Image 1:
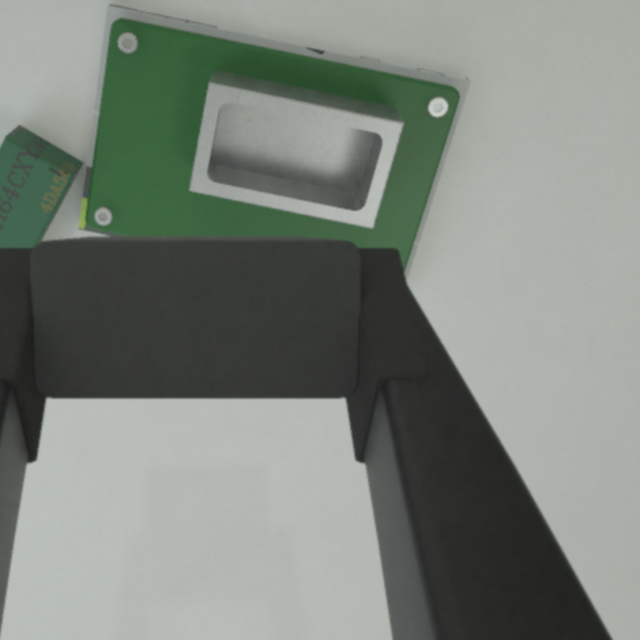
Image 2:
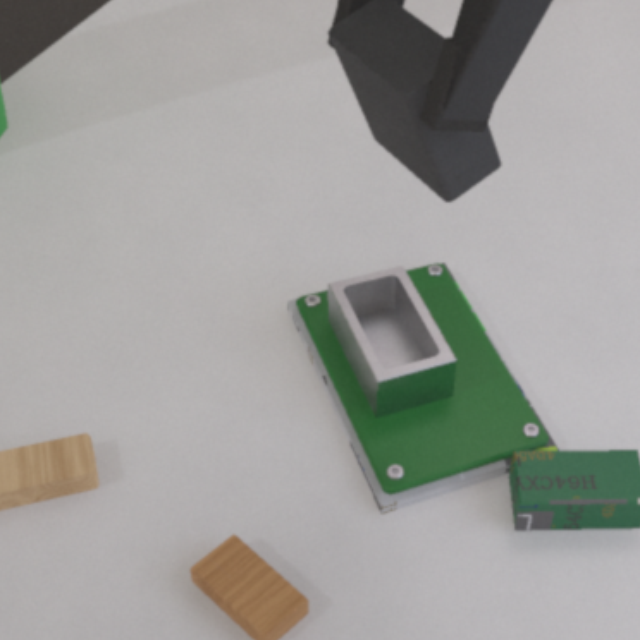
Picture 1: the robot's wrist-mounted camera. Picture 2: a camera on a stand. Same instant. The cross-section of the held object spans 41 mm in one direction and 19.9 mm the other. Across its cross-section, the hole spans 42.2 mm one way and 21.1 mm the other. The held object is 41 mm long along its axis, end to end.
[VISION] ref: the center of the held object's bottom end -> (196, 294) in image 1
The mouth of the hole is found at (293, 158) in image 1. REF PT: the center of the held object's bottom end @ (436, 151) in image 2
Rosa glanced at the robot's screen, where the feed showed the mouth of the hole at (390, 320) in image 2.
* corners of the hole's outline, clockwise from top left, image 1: (220, 100), (385, 134), (363, 213), (205, 180)
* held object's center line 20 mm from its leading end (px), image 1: (196, 305)
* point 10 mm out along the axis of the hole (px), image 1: (294, 168)
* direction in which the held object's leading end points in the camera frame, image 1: [0.00, -0.12, 0.99]
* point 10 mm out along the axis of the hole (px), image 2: (391, 299)
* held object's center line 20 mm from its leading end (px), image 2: (416, 100)
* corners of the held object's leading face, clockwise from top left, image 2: (371, 137), (424, 101), (505, 165), (448, 205)
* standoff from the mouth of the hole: 84.3 mm
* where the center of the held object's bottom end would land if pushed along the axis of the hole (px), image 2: (422, 350)
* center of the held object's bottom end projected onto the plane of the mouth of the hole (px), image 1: (225, 163)
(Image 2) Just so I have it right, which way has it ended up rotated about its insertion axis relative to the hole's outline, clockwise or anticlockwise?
Anticlockwise
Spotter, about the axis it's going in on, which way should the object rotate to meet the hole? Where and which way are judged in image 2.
Clockwise
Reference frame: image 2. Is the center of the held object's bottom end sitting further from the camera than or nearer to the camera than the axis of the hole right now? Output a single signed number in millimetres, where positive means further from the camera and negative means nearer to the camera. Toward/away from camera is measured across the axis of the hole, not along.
-13.3
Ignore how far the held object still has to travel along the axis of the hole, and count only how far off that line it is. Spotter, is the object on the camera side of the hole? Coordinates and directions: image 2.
Yes
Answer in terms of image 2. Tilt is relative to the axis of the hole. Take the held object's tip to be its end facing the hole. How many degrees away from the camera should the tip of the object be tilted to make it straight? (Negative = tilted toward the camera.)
-7°
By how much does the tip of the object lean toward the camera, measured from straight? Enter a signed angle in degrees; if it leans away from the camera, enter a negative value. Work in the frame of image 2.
-7°
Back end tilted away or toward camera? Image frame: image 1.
toward
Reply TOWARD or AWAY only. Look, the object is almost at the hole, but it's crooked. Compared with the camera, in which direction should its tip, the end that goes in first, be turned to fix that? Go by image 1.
TOWARD
